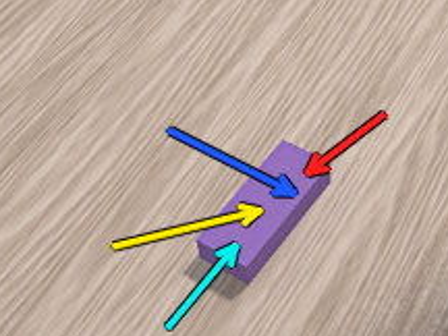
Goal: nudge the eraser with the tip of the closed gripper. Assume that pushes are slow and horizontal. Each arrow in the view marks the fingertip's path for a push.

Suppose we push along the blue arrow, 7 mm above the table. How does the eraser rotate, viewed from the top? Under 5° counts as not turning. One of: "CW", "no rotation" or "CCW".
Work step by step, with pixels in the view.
The push goes from (170, 130) to (292, 192).
In the view, it goes mostly right.
The center of mass is at (266, 209).
The push's line passes above the center of mass.
Pushing right, above the center of mass, turns it clockwise.
Answer: CW
